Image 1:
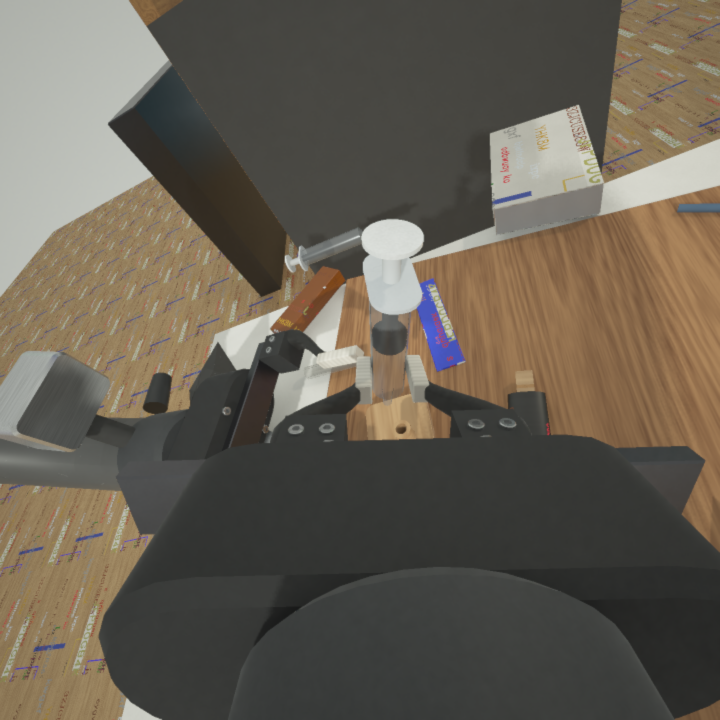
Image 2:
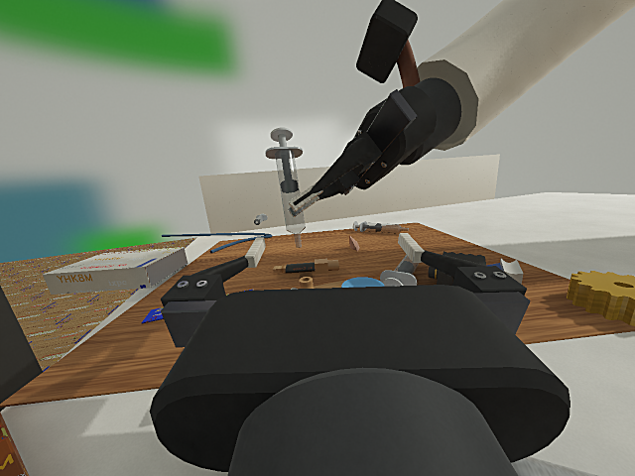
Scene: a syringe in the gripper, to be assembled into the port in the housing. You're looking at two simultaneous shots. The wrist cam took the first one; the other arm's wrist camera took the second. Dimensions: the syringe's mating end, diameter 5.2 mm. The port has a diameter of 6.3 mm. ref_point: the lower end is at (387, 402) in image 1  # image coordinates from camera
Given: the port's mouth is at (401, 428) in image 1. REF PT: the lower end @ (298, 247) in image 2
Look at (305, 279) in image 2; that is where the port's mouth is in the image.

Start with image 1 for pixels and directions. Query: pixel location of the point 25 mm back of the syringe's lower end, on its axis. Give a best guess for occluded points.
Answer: (388, 372)
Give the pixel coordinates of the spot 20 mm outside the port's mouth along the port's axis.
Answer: (388, 412)
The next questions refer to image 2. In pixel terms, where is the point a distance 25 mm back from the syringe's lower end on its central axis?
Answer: (293, 215)
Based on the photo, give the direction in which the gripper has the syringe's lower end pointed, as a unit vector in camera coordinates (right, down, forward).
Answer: [0.16, 0.98, -0.10]
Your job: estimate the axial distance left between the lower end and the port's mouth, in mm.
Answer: 25.9
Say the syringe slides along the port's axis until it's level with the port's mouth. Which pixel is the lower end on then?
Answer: (302, 279)
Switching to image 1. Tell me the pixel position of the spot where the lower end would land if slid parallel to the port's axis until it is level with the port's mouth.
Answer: (403, 423)
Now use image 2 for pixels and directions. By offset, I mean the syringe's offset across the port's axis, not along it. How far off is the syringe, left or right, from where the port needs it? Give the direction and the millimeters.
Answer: 2.7 mm left
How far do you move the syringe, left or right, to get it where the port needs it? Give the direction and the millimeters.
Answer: 2.7 mm right
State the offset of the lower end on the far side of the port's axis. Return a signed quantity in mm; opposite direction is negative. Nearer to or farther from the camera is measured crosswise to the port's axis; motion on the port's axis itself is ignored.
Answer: +1.4
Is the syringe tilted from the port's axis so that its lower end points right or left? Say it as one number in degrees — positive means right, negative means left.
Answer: +3
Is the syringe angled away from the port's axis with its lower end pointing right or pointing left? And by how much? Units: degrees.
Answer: 3° right
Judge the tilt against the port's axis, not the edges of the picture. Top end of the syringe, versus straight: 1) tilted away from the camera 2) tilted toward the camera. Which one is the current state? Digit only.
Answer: 1
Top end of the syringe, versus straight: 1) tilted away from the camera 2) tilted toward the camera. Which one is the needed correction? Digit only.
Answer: 2
